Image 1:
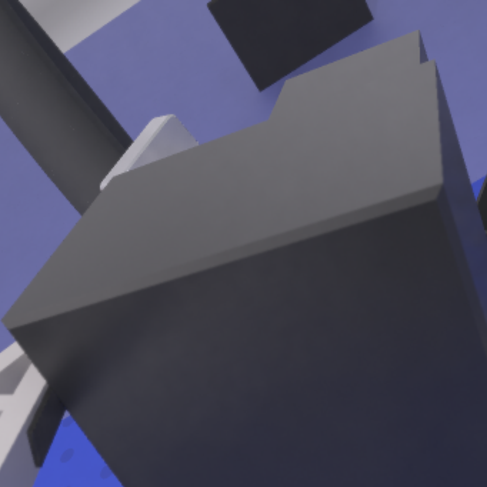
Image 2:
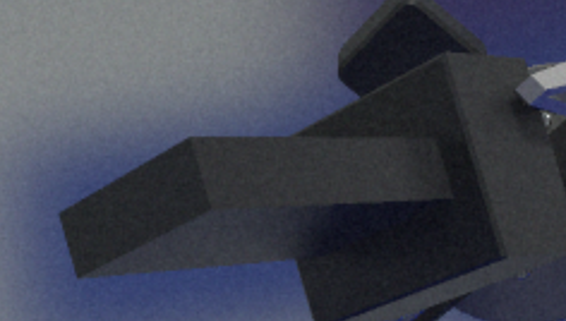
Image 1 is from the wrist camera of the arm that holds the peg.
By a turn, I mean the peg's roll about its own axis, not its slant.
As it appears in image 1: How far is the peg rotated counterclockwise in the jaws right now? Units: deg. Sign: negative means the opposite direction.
22
